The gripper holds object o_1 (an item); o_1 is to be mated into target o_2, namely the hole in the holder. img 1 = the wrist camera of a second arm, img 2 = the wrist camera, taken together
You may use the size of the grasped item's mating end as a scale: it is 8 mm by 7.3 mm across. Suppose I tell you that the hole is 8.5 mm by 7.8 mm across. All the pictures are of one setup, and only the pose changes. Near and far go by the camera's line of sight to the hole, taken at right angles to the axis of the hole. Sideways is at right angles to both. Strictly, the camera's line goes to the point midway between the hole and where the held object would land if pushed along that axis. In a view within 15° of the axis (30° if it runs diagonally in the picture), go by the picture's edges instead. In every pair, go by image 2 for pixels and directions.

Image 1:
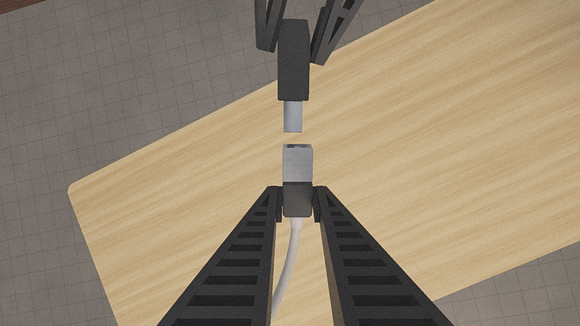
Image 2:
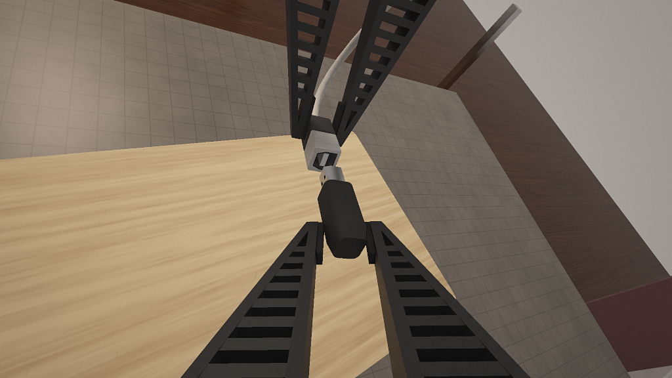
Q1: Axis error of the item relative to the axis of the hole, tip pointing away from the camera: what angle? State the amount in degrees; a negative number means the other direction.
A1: 0.3
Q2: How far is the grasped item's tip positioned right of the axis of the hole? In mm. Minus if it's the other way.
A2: 0.6
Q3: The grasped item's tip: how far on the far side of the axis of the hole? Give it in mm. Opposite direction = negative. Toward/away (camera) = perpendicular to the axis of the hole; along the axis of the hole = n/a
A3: 2.5
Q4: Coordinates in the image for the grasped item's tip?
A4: [329, 173]
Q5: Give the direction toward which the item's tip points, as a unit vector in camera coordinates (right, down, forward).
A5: [-0.18, -0.65, 0.73]

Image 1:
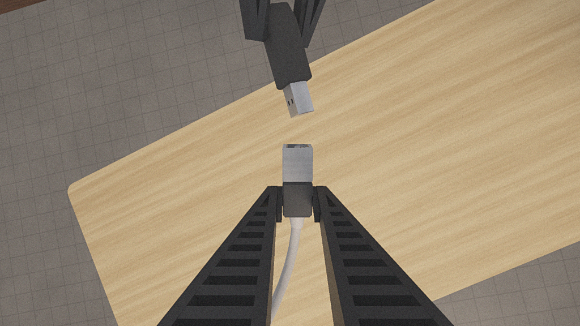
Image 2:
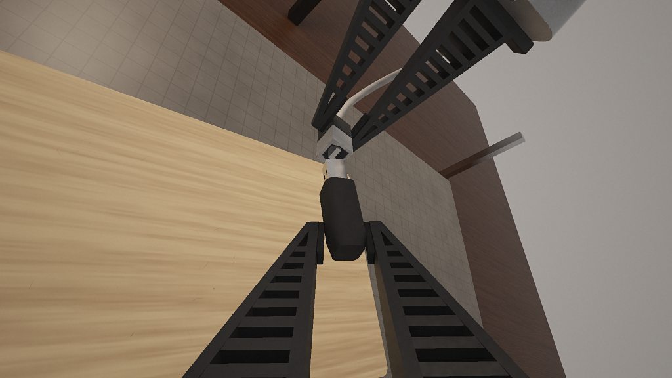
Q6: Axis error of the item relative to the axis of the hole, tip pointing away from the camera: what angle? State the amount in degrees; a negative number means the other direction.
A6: -16.1
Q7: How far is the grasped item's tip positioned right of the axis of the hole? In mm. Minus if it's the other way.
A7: -0.9
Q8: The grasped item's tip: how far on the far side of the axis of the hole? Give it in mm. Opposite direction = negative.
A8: -2.2
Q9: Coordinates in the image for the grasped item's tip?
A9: [332, 165]
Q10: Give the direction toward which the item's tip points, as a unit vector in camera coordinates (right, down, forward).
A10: [-0.14, -0.77, 0.62]

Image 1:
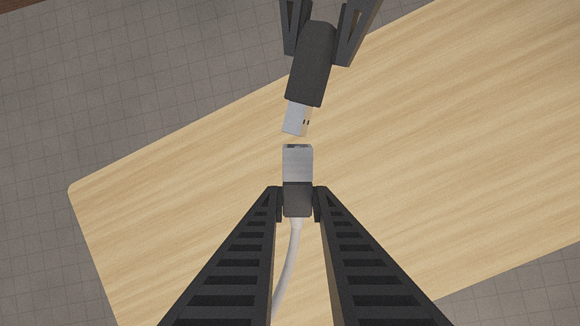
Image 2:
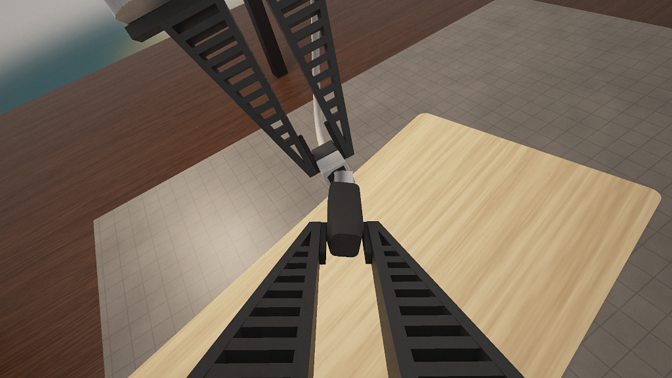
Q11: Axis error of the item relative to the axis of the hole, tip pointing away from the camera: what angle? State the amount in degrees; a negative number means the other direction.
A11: -0.3
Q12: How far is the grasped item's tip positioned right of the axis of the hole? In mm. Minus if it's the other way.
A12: 1.4
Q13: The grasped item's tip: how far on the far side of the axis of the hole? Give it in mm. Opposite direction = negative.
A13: -2.1
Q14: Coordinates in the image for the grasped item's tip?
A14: [342, 178]
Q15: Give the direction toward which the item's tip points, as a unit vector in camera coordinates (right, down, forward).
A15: [-0.01, -0.58, 0.82]

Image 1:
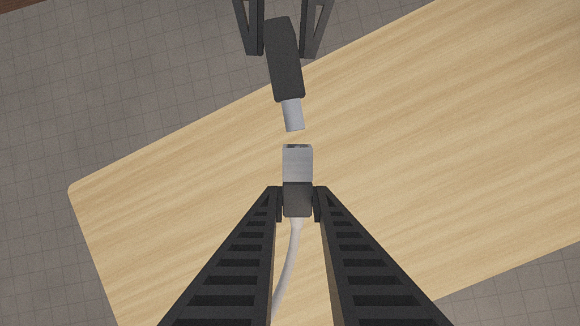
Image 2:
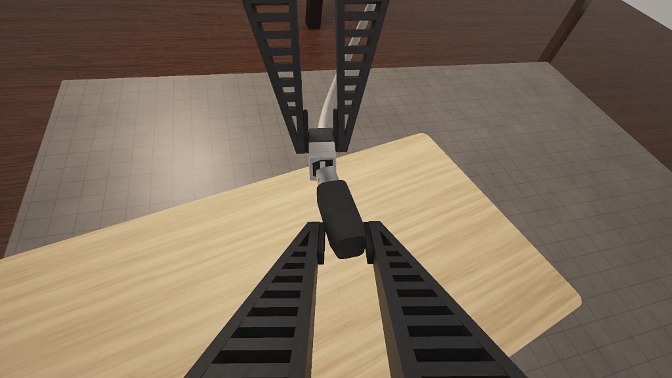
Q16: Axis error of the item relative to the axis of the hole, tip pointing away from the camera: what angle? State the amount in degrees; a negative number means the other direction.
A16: -4.6
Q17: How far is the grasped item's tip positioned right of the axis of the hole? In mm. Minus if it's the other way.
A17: 0.7
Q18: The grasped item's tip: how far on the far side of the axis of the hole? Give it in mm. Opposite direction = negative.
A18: -1.5
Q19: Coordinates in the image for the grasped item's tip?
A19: [324, 174]
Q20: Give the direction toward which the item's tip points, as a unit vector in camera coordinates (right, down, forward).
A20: [-0.24, -0.64, 0.73]

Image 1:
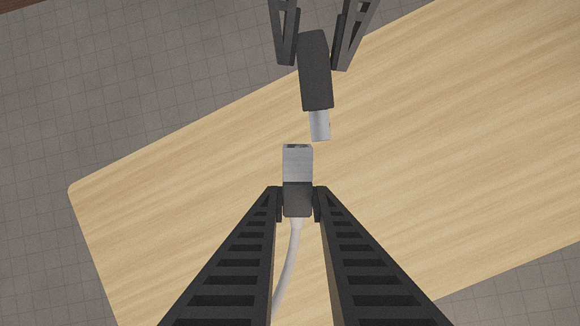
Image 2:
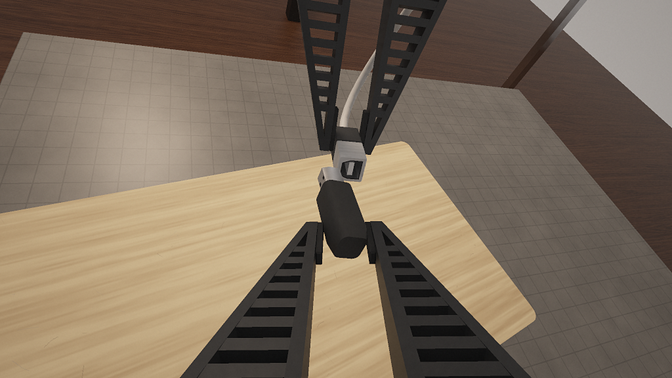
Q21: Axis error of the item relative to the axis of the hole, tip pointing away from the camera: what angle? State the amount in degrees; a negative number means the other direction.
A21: -4.0
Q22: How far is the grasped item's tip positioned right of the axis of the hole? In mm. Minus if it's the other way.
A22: -9.9
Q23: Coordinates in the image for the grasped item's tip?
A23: [327, 174]
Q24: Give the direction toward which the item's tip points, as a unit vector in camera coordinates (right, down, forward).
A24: [-0.20, -0.64, 0.74]
